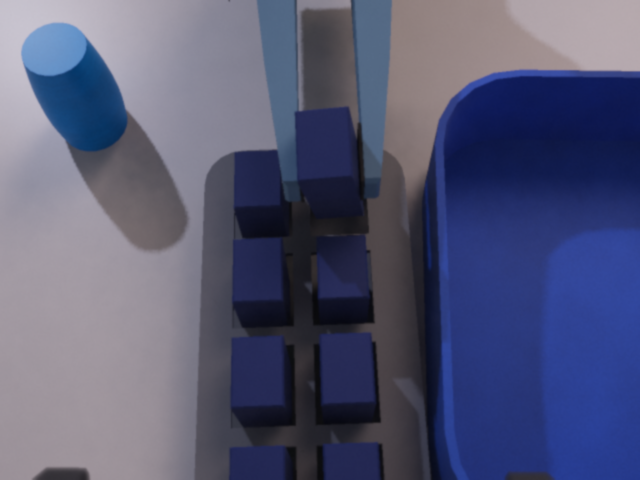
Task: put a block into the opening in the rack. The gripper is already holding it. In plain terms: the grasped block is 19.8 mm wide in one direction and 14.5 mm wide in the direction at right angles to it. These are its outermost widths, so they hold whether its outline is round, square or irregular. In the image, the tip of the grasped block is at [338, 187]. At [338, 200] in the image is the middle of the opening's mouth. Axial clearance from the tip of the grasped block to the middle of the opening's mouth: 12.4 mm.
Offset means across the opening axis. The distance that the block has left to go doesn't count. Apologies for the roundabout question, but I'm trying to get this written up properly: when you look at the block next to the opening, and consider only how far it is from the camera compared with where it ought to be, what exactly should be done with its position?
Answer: Move it farther from the camera

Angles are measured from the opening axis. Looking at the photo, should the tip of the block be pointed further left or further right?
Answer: It should be pointed further left.

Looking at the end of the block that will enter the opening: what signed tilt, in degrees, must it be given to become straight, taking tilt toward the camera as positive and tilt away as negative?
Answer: 10°
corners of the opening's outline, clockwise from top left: [308, 169], [365, 167], [369, 233], [310, 235]
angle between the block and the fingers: 100 degrees
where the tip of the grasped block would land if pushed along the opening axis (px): [338, 204]
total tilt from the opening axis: 12 degrees
